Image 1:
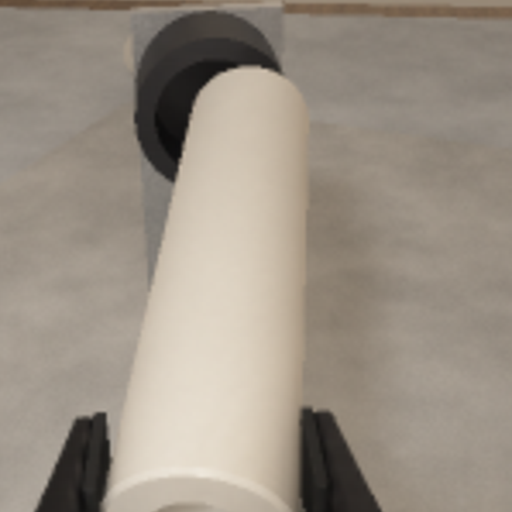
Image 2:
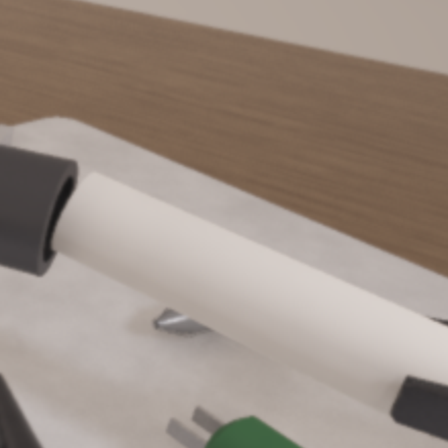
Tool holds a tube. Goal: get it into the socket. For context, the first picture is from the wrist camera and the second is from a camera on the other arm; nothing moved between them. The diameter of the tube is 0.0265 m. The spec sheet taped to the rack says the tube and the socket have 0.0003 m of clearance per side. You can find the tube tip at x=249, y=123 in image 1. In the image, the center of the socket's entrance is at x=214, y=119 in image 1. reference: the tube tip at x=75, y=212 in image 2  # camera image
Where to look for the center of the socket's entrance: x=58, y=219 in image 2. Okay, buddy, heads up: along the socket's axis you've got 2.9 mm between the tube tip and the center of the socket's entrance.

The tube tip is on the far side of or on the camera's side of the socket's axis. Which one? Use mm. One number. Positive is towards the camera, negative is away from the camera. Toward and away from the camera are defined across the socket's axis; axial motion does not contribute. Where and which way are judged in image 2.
-7.0
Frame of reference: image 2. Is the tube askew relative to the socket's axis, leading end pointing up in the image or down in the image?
up
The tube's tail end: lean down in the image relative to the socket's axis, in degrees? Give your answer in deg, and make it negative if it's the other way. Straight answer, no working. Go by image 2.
11
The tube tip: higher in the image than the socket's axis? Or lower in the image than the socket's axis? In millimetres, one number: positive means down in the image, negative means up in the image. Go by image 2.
-3.4
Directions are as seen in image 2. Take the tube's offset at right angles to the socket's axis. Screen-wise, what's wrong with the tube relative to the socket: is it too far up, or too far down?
It's too far up on the screen.
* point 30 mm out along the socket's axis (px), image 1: x=223, y=173
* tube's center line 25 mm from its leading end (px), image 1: x=241, y=184
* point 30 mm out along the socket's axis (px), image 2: x=161, y=245
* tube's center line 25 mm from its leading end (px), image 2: x=151, y=248
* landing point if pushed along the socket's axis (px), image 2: x=65, y=209
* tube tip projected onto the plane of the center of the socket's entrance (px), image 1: x=248, y=118
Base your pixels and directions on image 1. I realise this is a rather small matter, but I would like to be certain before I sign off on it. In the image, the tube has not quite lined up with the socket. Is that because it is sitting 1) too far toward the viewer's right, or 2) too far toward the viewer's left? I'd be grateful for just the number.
1
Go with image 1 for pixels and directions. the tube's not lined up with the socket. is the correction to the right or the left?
to the left
